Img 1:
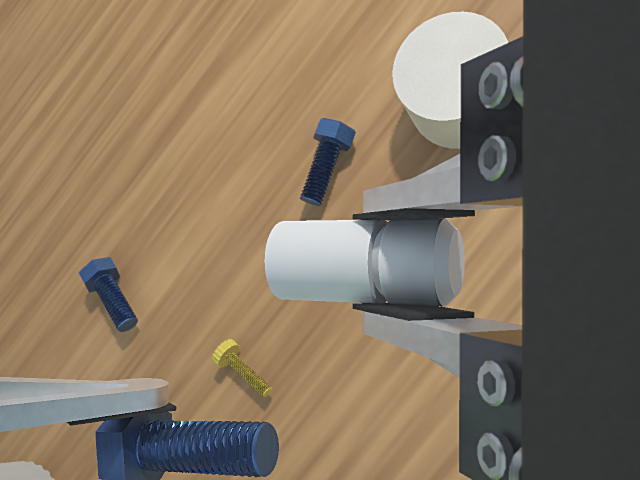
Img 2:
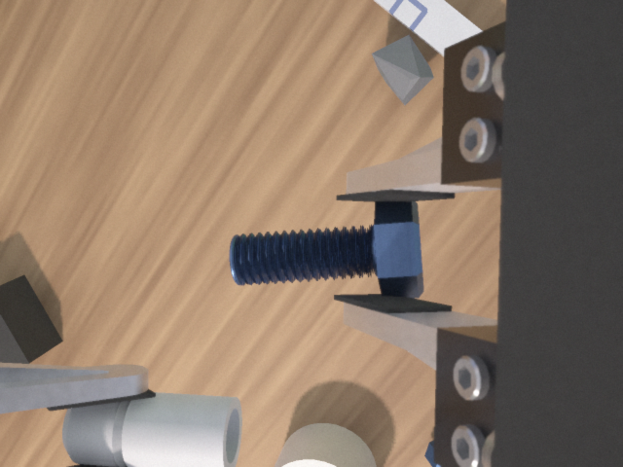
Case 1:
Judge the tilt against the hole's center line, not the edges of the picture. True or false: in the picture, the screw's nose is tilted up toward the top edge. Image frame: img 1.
True
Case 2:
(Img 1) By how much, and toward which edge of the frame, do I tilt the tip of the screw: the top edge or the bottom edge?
5.8° toward the bottom edge
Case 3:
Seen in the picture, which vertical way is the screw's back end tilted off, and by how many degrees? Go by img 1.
Down, 5.8°
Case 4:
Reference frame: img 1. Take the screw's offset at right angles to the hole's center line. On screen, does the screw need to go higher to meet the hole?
Yes
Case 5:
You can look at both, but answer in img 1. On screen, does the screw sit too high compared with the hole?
No
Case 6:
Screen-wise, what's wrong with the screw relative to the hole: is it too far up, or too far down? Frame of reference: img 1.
It's too far down on the screen.
